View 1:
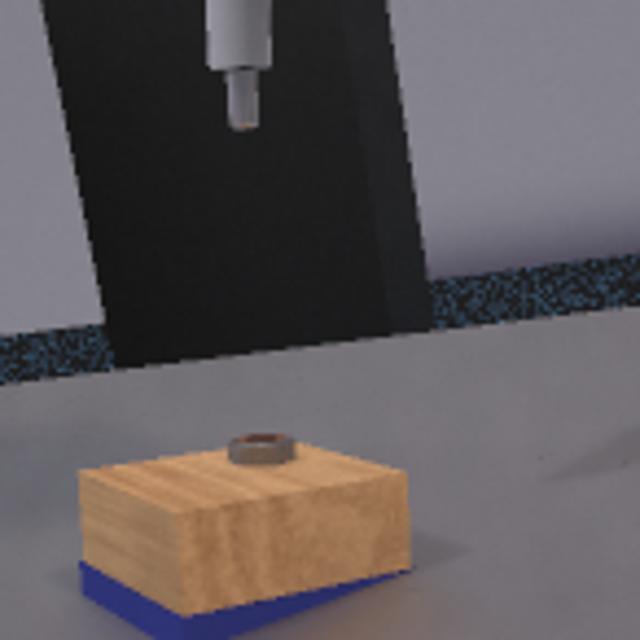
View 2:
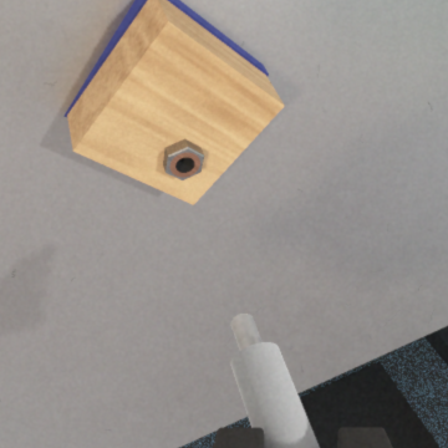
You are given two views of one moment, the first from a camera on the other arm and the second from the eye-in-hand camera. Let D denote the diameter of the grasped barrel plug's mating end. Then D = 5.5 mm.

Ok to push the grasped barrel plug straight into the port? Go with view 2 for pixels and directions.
Yes. It's lined up and straight, so slide it straight in.
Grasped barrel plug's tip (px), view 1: (244, 128)
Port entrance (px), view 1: (261, 438)
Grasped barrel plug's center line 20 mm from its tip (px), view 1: (237, 16)
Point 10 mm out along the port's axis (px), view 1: (258, 386)
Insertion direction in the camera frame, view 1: [0.04, 0.99, 0.17]
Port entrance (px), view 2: (185, 165)
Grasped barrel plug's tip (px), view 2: (240, 318)
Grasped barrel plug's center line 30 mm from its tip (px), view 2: (284, 434)
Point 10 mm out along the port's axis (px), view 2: (193, 186)
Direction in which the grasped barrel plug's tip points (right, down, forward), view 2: [-0.32, -0.73, 0.60]
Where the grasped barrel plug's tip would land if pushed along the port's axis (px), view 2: (185, 165)
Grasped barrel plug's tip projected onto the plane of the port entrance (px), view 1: (261, 438)
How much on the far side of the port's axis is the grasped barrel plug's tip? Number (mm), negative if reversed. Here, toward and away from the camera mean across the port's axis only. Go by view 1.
0.2
